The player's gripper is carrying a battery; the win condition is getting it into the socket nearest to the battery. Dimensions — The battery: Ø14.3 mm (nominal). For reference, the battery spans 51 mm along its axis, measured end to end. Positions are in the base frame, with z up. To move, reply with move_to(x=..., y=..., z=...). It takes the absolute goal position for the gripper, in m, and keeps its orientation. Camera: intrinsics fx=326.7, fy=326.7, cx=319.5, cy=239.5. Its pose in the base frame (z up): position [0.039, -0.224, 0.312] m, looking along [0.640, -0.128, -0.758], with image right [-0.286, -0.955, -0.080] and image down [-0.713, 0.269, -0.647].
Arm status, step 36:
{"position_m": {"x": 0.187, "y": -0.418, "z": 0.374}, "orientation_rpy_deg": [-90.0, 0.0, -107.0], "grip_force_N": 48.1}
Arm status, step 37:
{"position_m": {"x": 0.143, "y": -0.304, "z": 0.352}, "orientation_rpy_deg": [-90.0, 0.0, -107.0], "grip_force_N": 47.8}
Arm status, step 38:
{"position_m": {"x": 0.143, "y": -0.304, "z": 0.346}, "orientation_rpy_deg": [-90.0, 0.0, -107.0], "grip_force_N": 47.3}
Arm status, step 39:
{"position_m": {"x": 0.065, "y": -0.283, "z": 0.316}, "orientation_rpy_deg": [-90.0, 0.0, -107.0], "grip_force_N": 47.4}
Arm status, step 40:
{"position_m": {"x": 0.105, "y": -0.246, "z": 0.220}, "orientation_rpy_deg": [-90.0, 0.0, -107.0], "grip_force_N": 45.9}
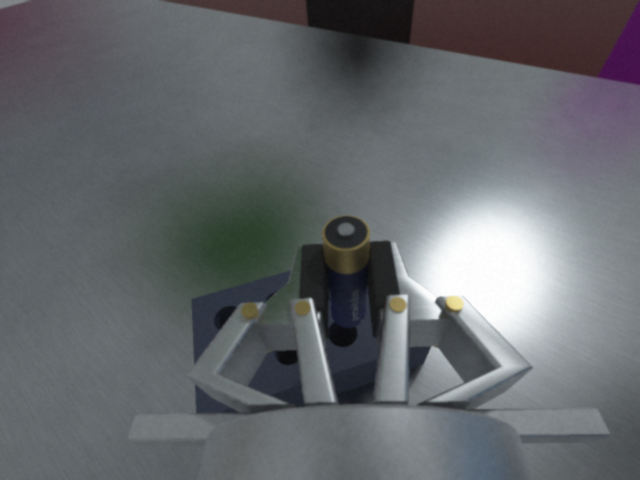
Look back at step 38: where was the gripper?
{"x": 0.143, "y": -0.304, "z": 0.346}

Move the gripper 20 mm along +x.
move_to(x=0.125, y=-0.246, z=0.220)

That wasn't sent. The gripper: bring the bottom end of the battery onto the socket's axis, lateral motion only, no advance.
move_to(x=0.111, y=-0.245, z=0.220)
